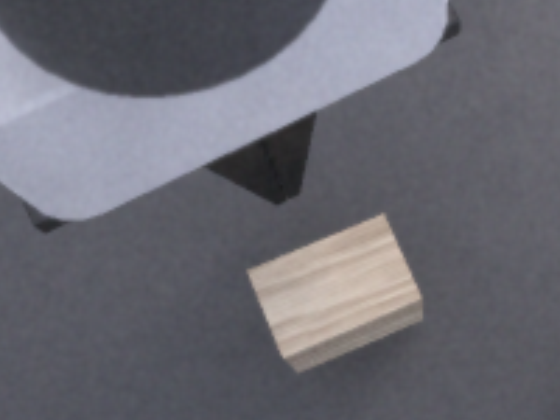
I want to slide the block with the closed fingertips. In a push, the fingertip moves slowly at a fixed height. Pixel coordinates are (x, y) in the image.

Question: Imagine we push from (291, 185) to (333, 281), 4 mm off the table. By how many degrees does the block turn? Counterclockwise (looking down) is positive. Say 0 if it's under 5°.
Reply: 0
